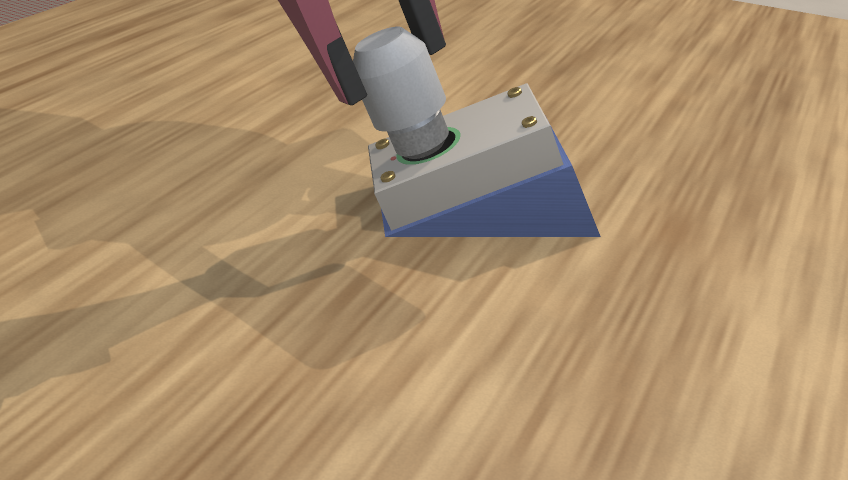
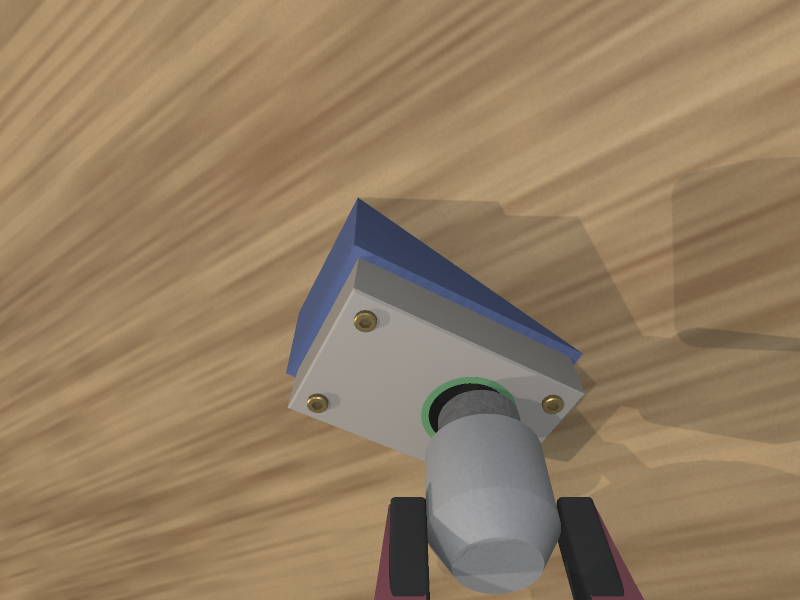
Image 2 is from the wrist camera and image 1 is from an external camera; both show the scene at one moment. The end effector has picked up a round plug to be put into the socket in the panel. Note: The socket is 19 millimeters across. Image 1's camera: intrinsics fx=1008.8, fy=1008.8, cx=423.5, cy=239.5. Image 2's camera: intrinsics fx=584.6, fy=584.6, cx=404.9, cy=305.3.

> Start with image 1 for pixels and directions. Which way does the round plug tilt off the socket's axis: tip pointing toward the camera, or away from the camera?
toward
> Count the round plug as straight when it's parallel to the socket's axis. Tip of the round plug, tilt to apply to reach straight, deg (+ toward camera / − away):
-1.7°
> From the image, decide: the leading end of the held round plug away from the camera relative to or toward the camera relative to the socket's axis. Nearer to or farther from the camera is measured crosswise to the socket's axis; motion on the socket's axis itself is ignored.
toward
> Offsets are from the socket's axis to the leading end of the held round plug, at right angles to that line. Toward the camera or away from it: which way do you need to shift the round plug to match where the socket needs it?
Away
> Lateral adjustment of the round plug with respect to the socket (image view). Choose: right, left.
Right
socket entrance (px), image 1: x=428, y=145
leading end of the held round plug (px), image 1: x=425, y=148
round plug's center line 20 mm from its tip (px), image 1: x=402, y=94
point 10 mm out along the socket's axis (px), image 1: x=417, y=119
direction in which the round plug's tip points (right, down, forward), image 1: [0.36, 0.81, 0.47]
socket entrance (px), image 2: x=468, y=415
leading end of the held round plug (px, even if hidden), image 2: x=477, y=412
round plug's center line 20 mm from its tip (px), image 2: x=486, y=479
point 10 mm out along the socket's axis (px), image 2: x=472, y=445
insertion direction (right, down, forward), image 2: [0.01, -0.50, 0.86]
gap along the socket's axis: 0 mm
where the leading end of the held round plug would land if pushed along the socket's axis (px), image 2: x=477, y=411
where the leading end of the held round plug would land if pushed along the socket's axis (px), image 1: x=425, y=149
